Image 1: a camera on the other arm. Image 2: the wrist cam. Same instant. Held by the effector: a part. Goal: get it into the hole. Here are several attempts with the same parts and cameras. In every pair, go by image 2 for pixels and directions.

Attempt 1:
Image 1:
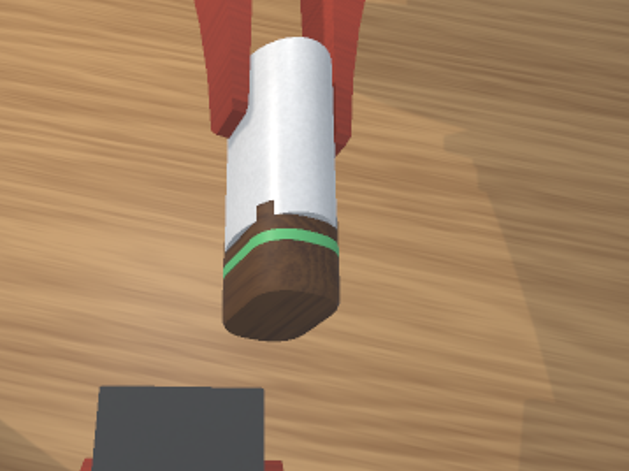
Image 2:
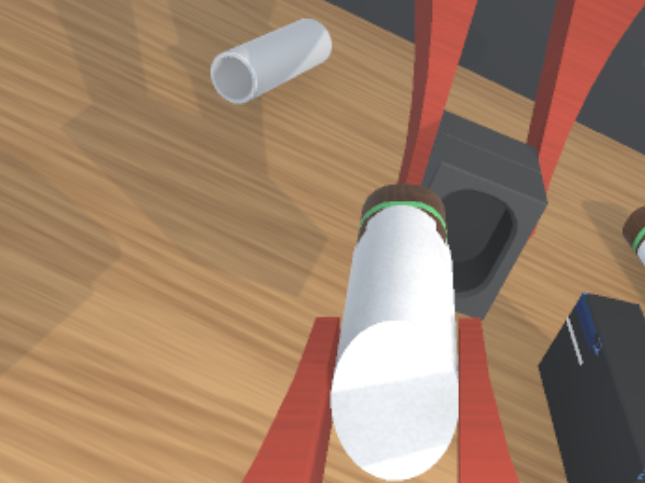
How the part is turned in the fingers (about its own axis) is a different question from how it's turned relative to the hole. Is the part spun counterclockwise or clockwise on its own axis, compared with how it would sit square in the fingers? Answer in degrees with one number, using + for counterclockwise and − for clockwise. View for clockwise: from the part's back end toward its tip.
0
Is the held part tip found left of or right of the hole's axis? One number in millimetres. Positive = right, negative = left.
-12.4
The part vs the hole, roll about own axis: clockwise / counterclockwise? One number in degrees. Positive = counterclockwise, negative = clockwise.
+23
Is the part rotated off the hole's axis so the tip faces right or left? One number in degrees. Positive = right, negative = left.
-1
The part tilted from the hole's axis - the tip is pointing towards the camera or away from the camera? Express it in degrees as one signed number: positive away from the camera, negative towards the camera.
+4
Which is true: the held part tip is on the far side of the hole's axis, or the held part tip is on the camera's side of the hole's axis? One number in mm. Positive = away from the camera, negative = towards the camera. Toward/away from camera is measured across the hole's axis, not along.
-12.1
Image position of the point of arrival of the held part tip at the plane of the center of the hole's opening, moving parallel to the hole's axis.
[407, 197]

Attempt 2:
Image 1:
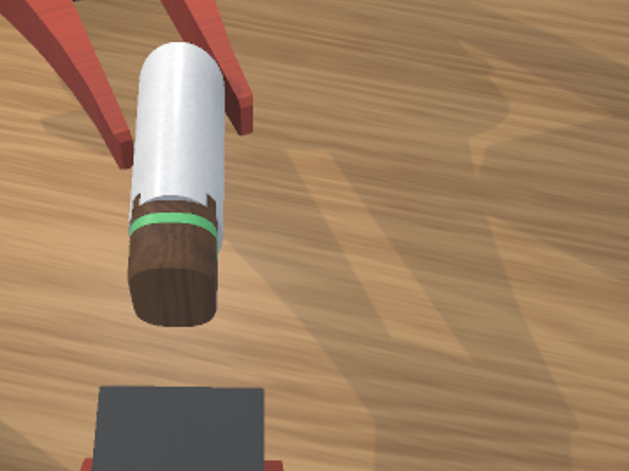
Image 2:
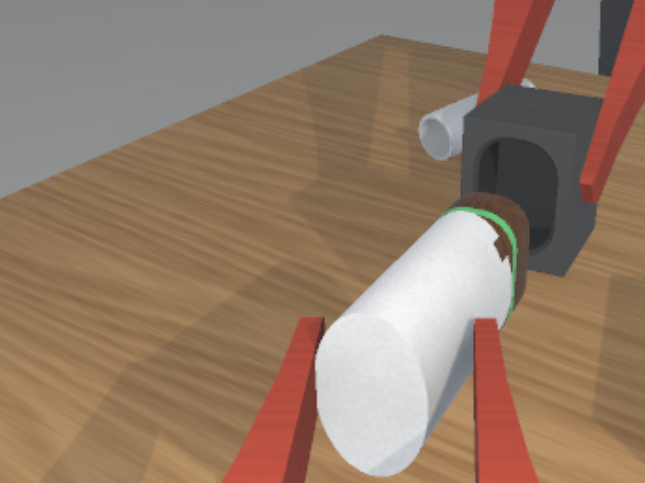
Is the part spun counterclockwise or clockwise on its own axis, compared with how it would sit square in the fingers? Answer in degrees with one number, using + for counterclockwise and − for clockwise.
-1
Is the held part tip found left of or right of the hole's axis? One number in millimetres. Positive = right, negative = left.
+3.6
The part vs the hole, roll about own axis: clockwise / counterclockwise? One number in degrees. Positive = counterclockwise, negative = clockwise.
0
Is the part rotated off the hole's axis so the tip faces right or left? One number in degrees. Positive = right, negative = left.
-1
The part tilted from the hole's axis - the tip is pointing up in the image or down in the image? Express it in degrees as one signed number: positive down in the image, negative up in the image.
0
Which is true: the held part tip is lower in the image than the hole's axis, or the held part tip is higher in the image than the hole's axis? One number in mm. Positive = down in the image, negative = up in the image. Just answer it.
+0.8
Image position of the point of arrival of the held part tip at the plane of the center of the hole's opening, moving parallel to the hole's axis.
[528, 203]

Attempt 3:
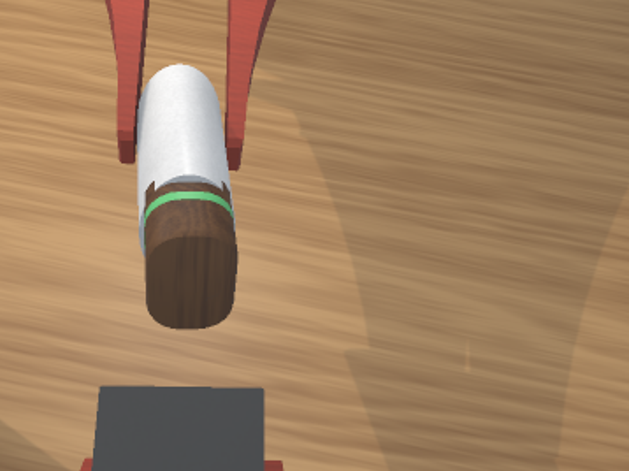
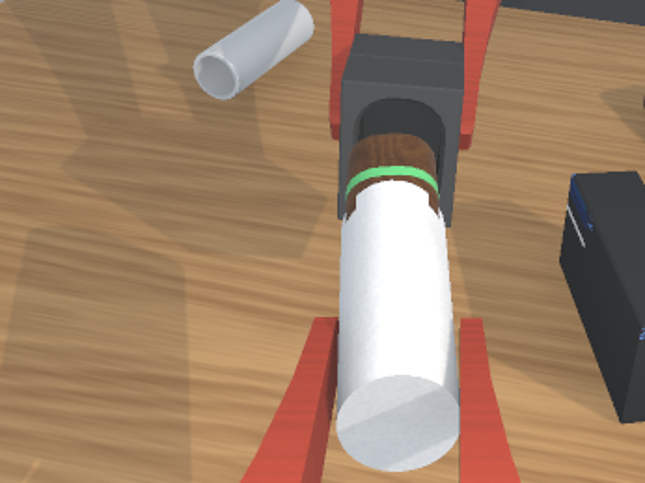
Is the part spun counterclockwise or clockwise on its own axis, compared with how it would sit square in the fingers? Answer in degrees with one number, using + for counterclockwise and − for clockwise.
-1
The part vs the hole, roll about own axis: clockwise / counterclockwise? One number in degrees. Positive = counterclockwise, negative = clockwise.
+4
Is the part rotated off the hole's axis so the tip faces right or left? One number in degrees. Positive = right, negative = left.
-7
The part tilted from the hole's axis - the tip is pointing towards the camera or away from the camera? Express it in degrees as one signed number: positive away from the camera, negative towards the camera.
-16
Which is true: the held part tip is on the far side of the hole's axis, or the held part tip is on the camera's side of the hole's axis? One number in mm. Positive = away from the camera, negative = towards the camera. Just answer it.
-7.4
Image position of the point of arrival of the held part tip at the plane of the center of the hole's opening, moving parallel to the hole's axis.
[399, 127]

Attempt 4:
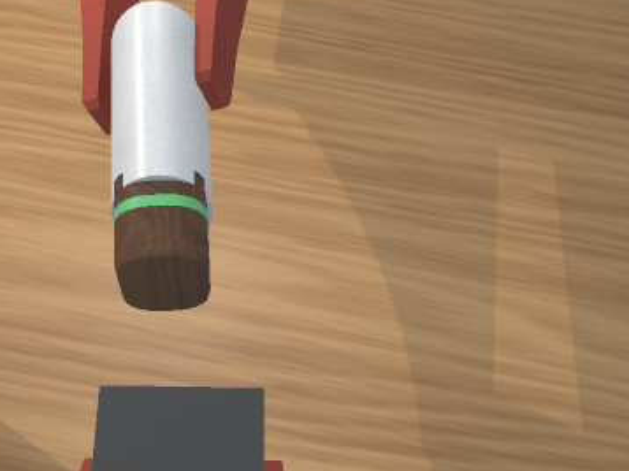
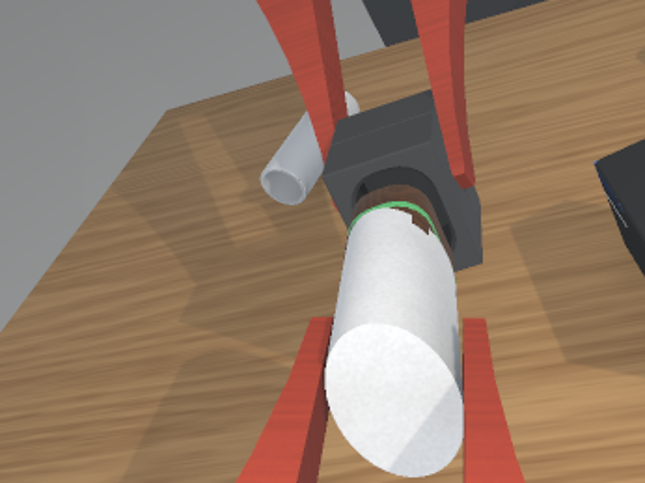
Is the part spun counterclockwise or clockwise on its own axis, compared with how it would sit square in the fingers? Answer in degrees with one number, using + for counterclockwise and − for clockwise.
+21
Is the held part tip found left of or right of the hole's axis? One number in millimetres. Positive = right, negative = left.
+0.1
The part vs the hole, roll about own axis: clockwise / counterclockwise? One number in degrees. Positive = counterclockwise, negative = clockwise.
0
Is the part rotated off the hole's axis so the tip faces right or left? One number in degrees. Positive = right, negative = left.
-2
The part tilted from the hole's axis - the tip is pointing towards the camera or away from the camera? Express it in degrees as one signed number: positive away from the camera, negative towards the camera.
+6
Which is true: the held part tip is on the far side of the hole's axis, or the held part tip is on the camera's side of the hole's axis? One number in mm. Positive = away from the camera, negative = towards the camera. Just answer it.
-9.8
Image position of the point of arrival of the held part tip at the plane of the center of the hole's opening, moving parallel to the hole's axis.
[409, 184]
